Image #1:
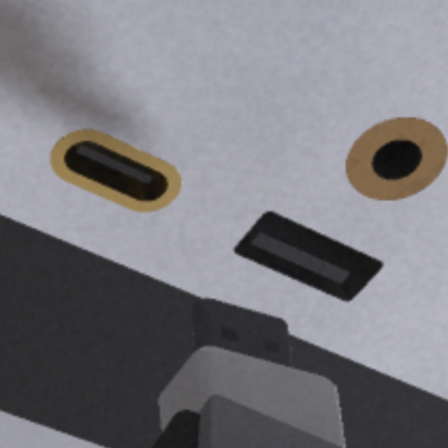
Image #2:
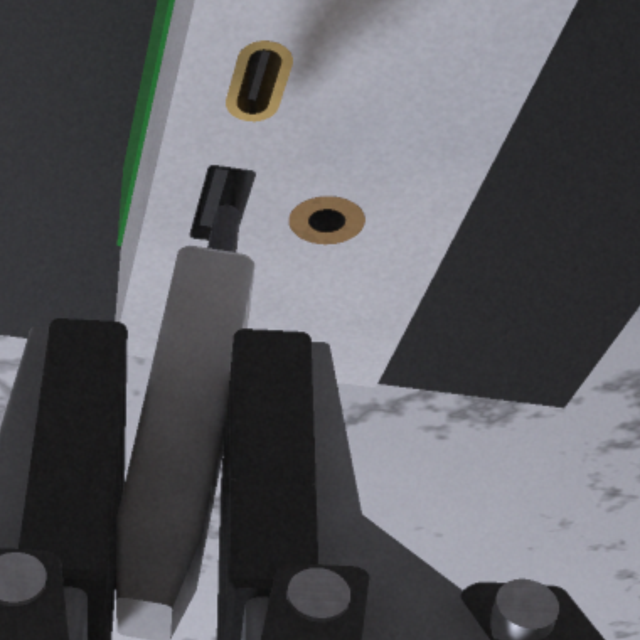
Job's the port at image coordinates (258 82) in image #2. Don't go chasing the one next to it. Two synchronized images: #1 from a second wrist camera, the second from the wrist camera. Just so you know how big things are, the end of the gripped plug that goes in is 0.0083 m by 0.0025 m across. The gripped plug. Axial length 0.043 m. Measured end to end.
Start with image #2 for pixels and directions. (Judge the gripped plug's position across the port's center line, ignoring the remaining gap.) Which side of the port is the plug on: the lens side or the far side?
the far side

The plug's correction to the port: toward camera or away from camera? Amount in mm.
Toward camera, 10.0 mm.

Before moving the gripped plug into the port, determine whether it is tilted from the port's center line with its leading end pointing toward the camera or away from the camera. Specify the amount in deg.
Away, 1°

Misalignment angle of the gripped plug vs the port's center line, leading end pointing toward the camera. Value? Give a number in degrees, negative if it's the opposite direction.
-1

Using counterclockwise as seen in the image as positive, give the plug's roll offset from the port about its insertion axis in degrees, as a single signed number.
8

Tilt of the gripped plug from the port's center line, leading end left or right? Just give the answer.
Right
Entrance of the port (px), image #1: (116, 171)
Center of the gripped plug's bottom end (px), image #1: (239, 315)
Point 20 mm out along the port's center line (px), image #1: (152, 355)
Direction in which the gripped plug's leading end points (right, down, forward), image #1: [-0.10, -0.86, 0.50]
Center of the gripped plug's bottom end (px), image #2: (226, 230)
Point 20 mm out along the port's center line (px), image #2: (254, 248)
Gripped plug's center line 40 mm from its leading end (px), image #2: (150, 591)
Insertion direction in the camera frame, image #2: [0.04, -0.87, 0.50]
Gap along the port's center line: 10.2 mm
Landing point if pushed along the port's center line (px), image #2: (229, 150)
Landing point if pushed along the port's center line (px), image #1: (218, 227)

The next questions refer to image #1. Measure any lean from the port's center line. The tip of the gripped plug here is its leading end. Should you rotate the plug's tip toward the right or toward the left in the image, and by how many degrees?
Toward the left, 5°

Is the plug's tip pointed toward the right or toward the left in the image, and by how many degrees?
Toward the right, 5°
